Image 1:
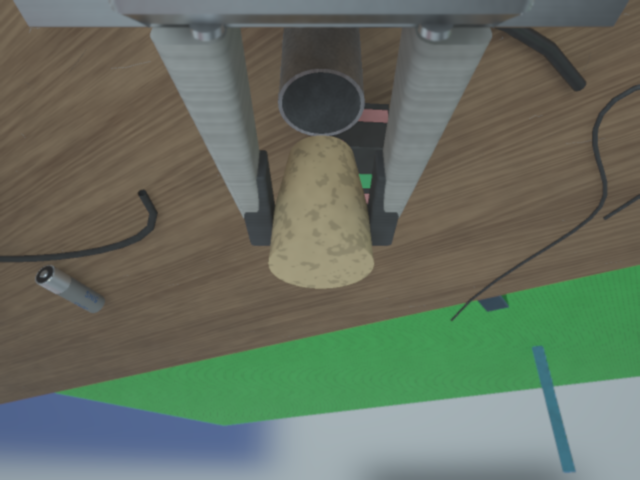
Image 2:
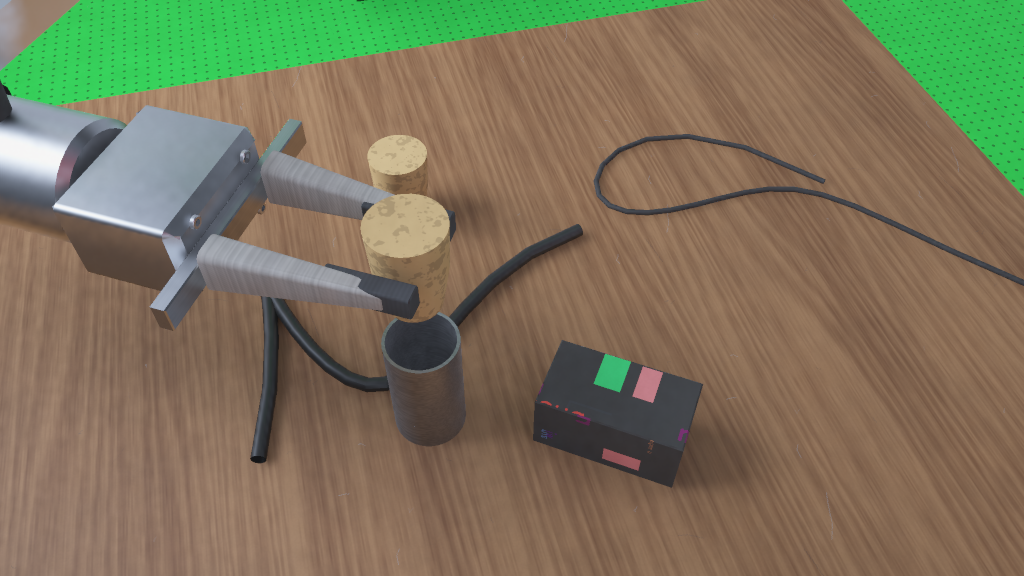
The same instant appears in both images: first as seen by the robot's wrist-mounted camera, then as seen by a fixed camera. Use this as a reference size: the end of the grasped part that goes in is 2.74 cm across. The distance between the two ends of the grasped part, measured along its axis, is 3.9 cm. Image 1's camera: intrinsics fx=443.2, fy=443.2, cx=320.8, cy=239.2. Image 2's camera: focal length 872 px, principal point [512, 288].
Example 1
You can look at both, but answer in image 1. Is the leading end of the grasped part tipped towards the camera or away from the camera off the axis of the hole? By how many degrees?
0°
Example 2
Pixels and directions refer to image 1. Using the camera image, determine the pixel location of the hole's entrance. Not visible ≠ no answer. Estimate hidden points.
[321, 105]
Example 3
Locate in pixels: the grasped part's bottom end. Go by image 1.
[321, 158]
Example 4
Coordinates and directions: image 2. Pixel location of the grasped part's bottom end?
[415, 299]
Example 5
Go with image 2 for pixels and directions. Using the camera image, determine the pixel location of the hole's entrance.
[420, 340]
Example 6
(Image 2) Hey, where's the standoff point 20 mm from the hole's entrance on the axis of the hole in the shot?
[416, 308]
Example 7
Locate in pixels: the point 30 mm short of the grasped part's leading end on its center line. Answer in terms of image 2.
[407, 243]
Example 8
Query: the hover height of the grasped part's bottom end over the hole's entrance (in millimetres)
25 mm
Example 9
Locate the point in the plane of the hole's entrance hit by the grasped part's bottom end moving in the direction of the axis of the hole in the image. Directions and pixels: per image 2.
[420, 340]
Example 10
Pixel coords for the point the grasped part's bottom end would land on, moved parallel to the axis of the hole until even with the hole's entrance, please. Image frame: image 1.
[321, 105]
